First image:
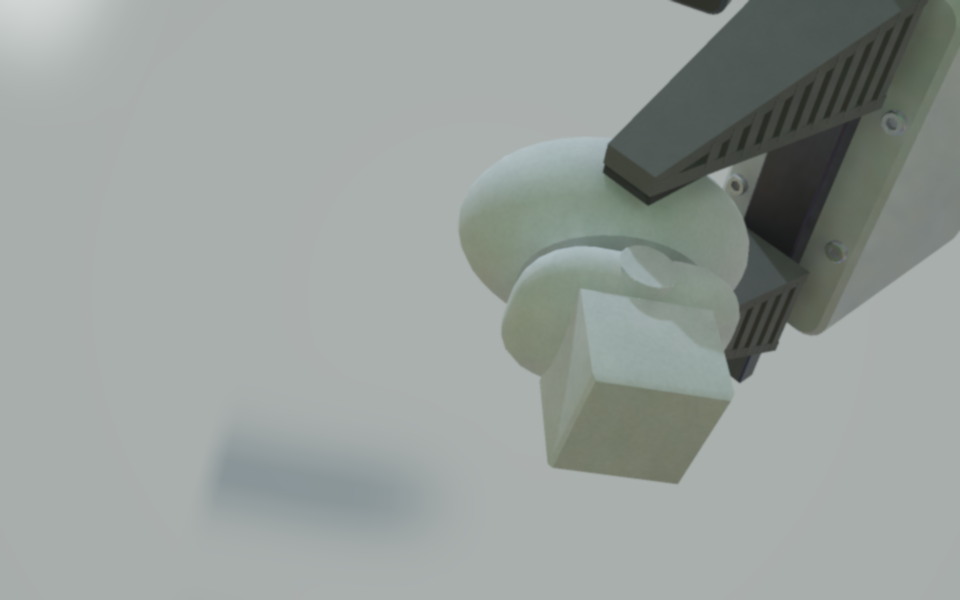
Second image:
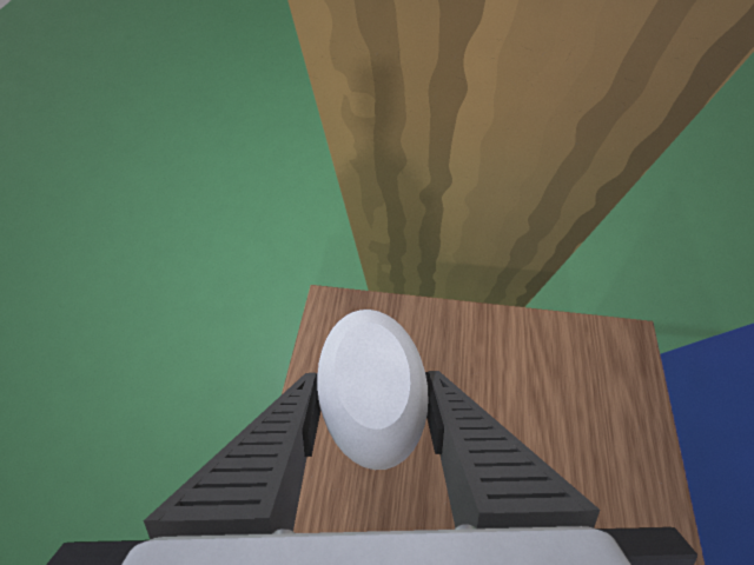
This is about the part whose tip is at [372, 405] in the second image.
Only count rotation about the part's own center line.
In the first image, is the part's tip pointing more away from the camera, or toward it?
Toward

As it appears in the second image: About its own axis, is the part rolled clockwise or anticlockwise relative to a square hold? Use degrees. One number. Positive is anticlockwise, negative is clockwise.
8

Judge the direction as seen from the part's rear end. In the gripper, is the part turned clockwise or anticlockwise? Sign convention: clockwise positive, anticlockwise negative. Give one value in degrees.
-8

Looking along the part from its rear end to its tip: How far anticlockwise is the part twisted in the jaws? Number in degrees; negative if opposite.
8

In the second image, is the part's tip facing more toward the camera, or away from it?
Away
